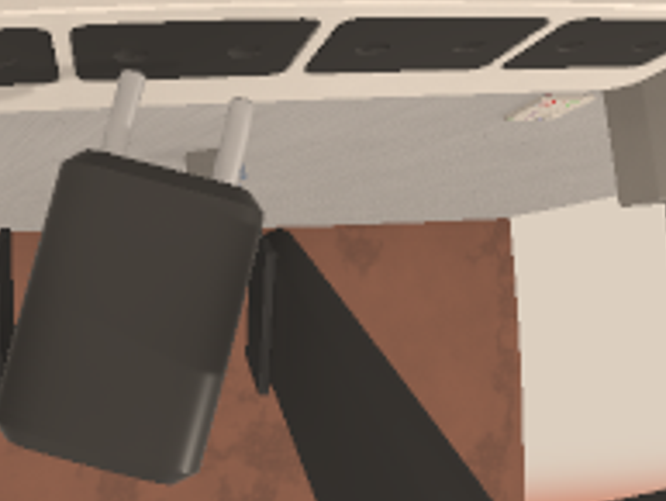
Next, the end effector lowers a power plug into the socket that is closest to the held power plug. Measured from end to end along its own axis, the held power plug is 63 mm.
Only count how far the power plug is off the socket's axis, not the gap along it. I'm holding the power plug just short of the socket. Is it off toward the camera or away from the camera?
It's off away from the camera.
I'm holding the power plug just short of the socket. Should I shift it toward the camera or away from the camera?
I should shift it toward the camera.
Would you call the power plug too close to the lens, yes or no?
No
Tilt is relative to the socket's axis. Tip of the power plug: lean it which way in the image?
Left
